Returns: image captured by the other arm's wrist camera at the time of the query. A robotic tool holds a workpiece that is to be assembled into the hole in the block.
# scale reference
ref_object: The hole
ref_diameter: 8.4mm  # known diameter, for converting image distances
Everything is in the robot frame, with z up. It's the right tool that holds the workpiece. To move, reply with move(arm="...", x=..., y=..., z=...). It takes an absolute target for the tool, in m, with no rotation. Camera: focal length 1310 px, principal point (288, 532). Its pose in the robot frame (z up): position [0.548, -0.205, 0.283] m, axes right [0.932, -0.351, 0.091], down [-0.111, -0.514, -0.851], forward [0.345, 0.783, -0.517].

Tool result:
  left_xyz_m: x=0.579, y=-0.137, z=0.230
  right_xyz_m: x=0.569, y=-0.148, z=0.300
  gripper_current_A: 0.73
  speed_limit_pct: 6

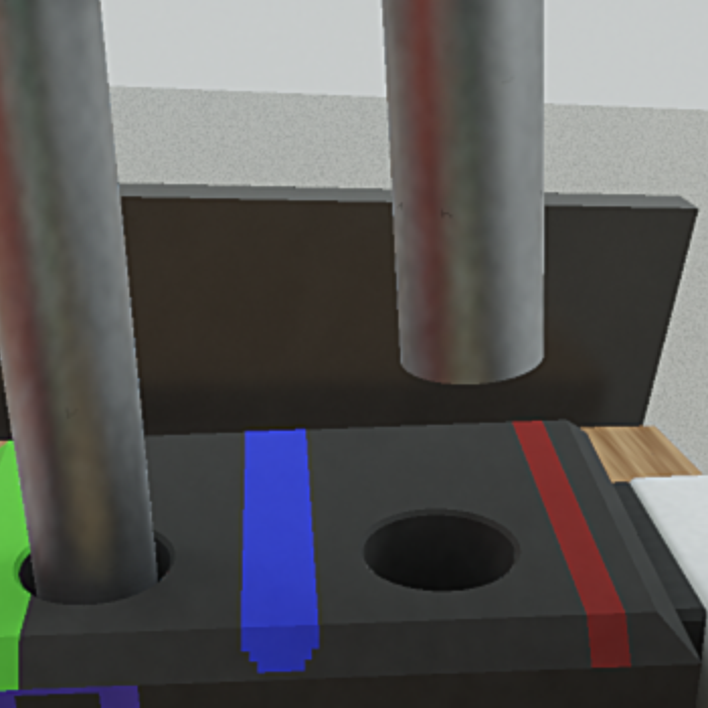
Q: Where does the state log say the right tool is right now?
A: x=0.569, y=-0.148, z=0.300
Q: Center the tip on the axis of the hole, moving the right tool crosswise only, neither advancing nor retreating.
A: move(arm="right", x=0.570, y=-0.144, z=0.300)
